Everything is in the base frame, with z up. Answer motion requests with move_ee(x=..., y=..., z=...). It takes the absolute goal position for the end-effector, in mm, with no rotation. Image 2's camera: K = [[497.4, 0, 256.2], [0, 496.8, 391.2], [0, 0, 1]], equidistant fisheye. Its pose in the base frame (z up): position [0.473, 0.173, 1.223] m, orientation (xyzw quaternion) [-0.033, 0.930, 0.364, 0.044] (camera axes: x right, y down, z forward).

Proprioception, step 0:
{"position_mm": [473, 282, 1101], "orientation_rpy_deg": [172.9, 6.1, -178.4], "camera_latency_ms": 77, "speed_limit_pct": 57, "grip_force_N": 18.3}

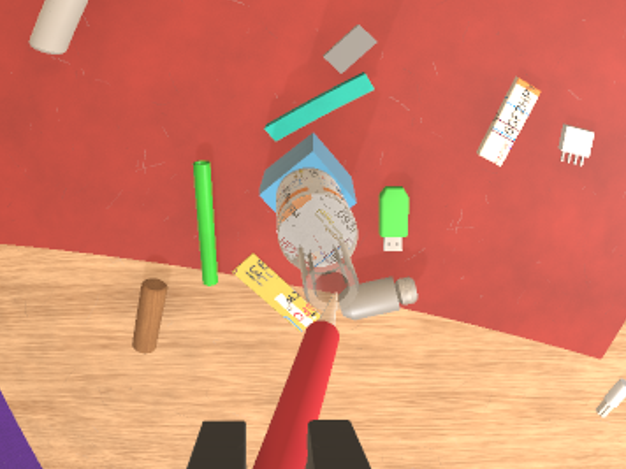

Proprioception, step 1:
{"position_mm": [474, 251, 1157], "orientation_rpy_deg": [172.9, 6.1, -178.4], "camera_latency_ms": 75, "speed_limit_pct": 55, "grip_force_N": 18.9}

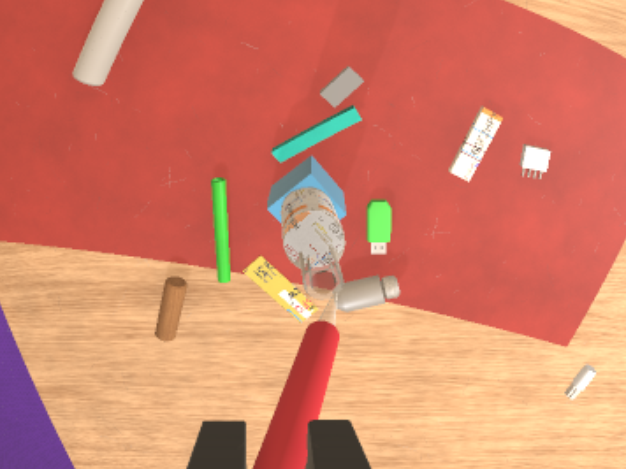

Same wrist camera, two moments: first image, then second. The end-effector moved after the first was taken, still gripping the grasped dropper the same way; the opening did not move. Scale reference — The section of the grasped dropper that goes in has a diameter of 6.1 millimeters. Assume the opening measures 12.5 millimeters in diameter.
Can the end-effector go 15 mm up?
move_ee(x=474, y=251, z=1172)
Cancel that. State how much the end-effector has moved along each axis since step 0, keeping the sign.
[1, -31, 56]
